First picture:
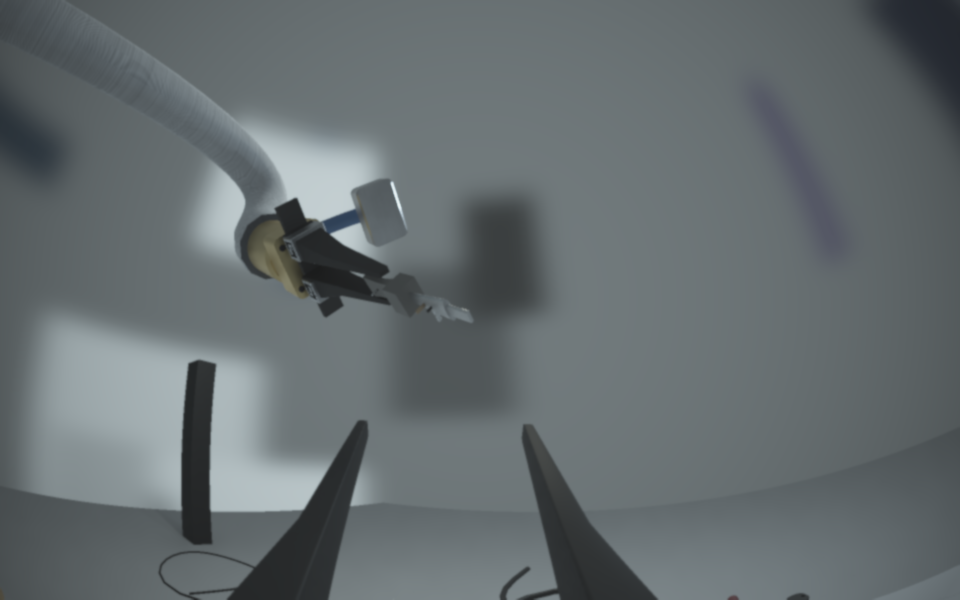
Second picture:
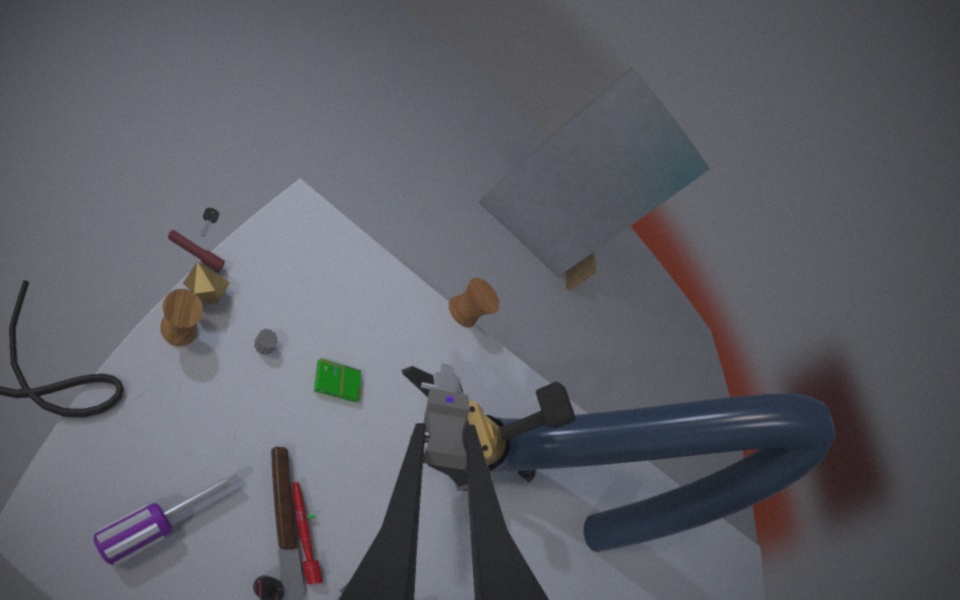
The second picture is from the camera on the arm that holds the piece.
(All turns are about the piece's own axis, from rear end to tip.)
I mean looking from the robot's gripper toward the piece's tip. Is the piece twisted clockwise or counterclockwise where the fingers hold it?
clockwise

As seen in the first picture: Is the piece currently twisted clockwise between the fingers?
no
